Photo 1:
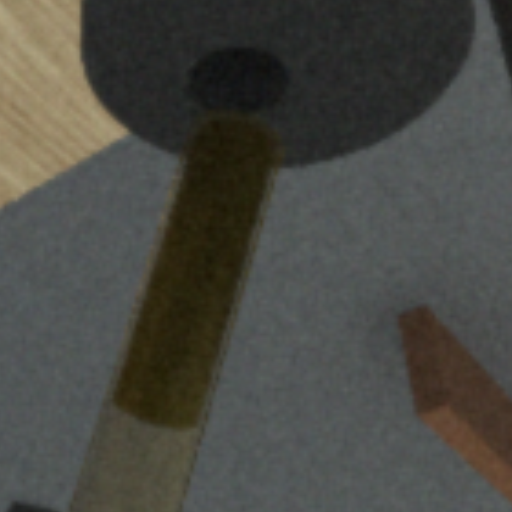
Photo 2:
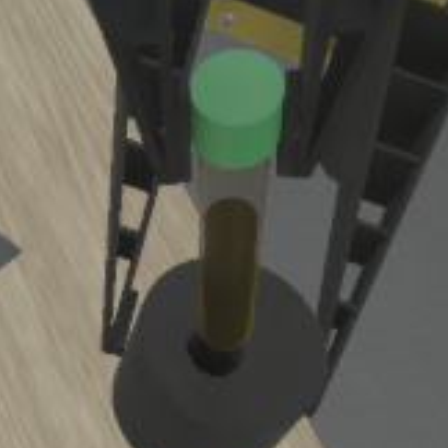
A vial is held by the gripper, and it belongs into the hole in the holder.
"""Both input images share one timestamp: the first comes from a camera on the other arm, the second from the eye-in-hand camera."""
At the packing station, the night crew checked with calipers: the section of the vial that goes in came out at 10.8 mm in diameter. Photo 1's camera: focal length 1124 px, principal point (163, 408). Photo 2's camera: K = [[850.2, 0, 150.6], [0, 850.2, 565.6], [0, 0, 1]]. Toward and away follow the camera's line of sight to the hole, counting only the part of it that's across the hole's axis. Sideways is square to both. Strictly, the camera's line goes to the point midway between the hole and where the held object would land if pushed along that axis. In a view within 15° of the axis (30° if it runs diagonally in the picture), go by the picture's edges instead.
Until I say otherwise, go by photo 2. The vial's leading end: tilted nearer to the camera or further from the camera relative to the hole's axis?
further
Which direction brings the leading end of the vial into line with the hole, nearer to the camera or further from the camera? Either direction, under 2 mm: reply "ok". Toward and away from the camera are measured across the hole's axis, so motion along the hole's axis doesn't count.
ok
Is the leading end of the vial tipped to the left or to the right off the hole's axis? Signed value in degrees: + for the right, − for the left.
+15
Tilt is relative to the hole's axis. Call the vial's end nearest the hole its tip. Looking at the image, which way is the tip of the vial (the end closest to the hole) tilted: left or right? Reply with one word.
right
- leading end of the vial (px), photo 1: (238, 134)
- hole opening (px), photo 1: (237, 86)
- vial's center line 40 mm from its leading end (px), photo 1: (137, 470)
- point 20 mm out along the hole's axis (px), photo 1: (242, 237)
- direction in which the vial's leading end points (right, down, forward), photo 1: [0.27, -0.92, 0.29]
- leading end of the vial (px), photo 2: (225, 330)
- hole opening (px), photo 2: (215, 350)
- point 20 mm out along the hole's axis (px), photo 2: (247, 295)
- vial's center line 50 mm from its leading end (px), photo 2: (234, 145)
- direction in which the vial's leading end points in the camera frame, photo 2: [0.06, 0.28, 0.96]
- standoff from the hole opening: 7.0 mm
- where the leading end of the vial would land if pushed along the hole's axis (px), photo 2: (215, 348)
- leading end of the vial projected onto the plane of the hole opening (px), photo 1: (236, 83)
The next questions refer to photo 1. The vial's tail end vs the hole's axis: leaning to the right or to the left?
left
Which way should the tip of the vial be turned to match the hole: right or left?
Left
